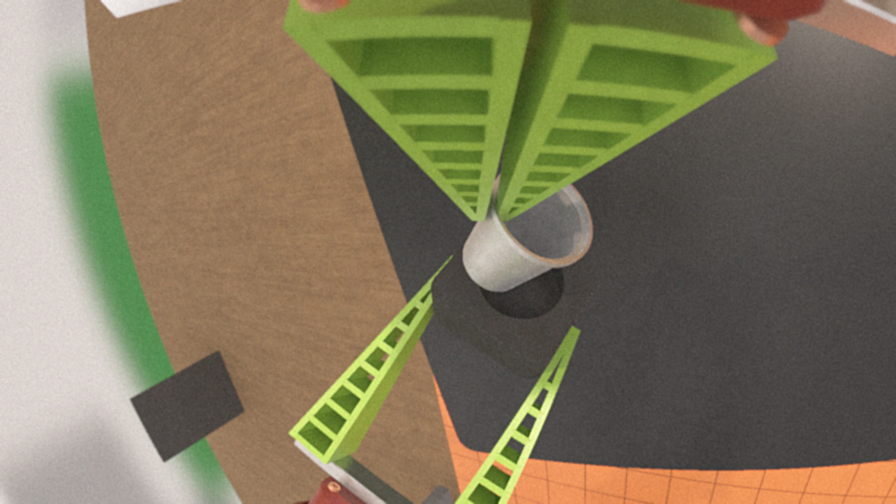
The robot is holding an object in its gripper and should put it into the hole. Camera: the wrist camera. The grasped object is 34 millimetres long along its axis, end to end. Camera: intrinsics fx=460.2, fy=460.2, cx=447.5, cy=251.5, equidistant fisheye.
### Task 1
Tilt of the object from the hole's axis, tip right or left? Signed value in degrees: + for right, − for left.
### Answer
-22
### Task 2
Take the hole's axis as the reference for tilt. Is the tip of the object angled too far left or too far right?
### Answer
Too far left
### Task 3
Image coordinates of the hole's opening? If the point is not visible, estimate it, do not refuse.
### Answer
[521, 279]
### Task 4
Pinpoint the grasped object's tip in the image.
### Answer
[493, 260]
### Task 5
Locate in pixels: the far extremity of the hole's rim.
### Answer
[527, 243]
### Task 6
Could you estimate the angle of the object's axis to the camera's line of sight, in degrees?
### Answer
37
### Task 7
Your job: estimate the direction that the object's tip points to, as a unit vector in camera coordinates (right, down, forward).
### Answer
[-0.35, 0.43, 0.83]
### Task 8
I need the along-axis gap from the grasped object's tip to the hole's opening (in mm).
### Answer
11.7
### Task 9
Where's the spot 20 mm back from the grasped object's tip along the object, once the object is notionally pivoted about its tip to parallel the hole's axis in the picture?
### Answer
[497, 227]
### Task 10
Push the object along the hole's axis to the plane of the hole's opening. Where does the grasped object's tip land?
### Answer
[491, 277]
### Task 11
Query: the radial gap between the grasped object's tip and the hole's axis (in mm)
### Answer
11.1
